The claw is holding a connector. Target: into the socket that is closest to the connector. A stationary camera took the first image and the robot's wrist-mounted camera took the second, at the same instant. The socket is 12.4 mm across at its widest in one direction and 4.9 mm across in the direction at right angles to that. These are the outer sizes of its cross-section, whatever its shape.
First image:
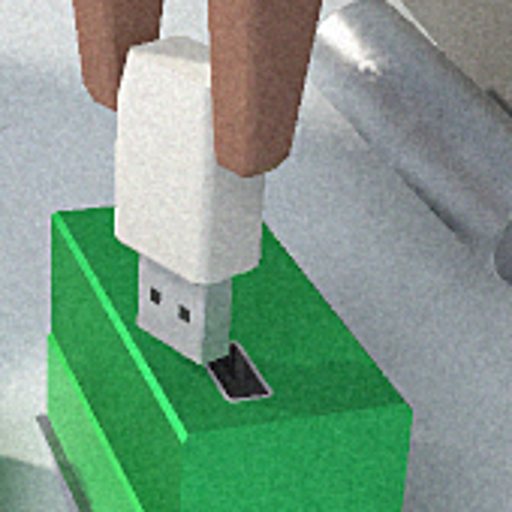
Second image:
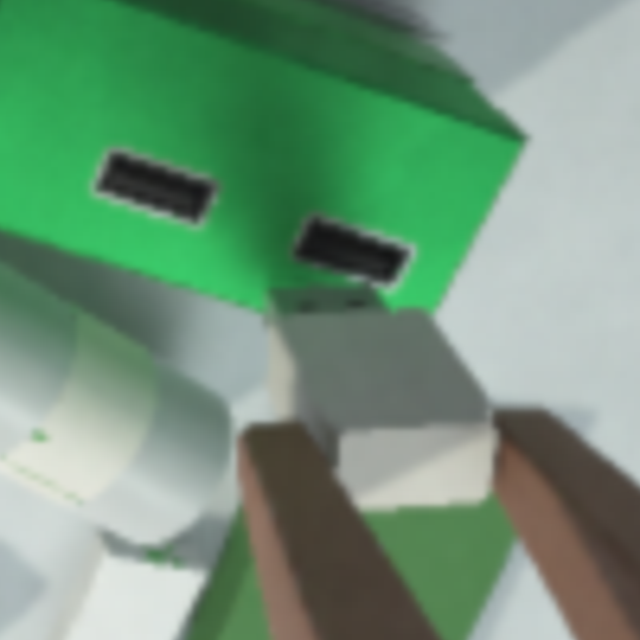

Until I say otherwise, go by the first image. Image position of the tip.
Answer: x=182, y=341
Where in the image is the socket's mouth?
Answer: x=232, y=371
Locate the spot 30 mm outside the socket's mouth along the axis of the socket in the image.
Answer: x=245, y=143
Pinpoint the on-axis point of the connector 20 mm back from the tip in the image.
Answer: x=188, y=190
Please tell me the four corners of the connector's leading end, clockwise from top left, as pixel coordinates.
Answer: x=136, y=326, x=164, y=315, x=229, y=355, x=200, y=367
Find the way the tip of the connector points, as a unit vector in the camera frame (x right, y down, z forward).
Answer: [-0.03, 0.88, 0.48]
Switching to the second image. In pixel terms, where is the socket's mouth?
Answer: x=352, y=252
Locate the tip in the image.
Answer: x=317, y=303
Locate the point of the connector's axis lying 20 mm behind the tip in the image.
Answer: x=367, y=386
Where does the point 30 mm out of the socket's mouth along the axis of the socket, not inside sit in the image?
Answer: x=436, y=374
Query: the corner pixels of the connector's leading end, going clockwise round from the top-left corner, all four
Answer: x=264, y=288, x=373, y=281, x=370, y=318, x=262, y=325
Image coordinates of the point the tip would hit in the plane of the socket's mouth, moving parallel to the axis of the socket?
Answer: x=310, y=290
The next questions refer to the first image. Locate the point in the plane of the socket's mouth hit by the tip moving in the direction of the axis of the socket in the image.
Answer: x=181, y=366
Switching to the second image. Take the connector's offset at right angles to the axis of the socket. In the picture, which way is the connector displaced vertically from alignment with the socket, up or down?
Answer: Down
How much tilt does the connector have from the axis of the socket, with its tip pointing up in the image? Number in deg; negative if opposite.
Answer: 0
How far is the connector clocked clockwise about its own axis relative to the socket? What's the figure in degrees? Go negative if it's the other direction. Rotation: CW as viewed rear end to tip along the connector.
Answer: -23
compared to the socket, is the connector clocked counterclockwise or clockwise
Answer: counterclockwise
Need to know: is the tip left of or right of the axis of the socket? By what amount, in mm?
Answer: 4.3 mm left
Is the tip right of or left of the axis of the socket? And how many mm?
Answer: 4.3 mm left
